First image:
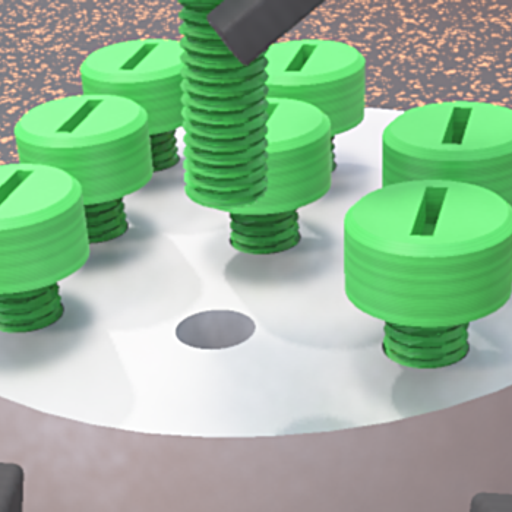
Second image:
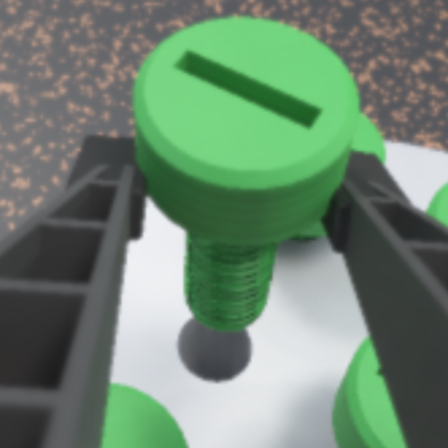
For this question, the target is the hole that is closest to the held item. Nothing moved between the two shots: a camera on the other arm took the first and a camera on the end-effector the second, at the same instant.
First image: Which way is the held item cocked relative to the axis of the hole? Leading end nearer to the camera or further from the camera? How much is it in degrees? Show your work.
Leading end at [226, 192]
20 mm back along its center line: [224, 90]
If it were straight, that would be at [219, 89]
The difference has a component of 1.3 px nearer to the camera
At about 1.85 px/mm, that's 1.3 / 1.85 = 0.7 mm
Its top leans asin(0.7 / 20) = 2° that way, so its leading end points further from the camera
Answer: further, 2°
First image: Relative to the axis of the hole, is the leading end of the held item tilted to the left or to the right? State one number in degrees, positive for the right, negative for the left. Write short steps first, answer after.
Leading end at [226, 192]
20 mm back along its center line: [224, 90]
If it were straight, that would be at [219, 89]
The difference has a component of 5.1 px to the right
At about 5.57 px/mm, that's 5.1 / 5.57 = 0.9 mm
Its top leans asin(0.9 / 20) = 3° that way, so its leading end points to the left
Answer: -3
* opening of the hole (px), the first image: [215, 329]
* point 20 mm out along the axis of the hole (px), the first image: [208, 239]
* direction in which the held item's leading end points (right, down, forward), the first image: [0.05, 0.82, 0.57]
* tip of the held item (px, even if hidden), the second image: [225, 294]
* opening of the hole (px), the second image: [214, 345]
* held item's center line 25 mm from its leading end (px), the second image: [232, 222]
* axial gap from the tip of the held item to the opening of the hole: 29.2 mm
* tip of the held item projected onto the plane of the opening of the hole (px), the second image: [213, 363]
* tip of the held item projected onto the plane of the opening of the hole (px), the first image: [235, 326]
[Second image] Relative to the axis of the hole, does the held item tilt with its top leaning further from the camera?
no
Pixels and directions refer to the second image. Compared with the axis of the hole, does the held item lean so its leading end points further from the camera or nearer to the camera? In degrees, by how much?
further, 3°
